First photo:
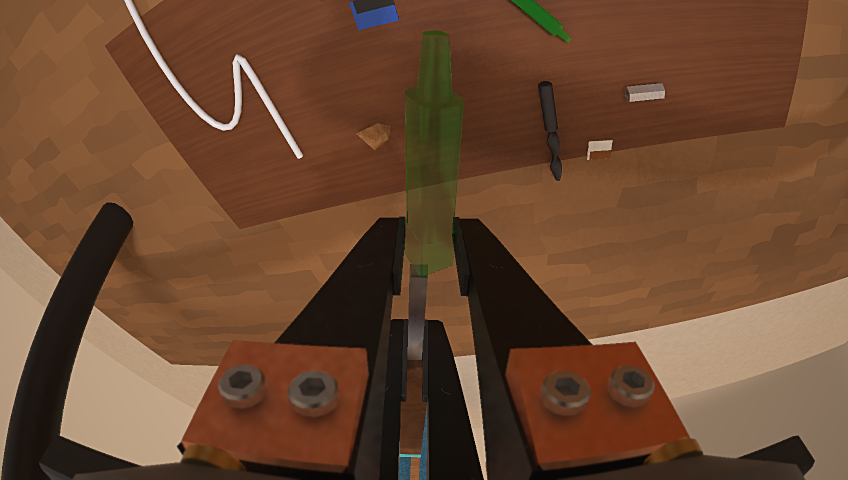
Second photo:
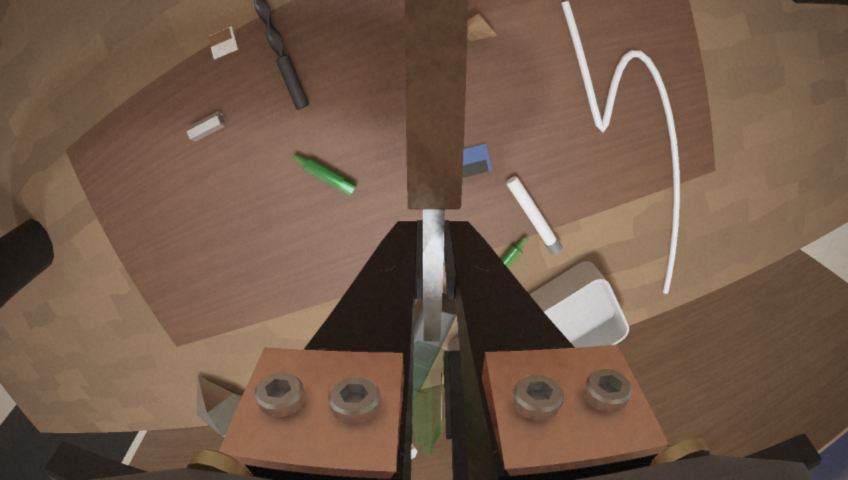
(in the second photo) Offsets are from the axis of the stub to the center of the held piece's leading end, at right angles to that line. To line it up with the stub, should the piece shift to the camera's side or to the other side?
the other side
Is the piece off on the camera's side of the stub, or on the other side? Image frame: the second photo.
the camera's side
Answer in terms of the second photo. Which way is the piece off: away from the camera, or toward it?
toward
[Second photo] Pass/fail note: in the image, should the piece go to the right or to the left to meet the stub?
To the right
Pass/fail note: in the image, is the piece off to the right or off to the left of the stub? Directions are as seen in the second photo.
Off to the left
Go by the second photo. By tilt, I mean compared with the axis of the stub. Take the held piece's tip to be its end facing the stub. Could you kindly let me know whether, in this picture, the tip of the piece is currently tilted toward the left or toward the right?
The tip is tilted toward the left.
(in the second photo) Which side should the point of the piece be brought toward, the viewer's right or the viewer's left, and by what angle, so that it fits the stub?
The viewer's right, 2°
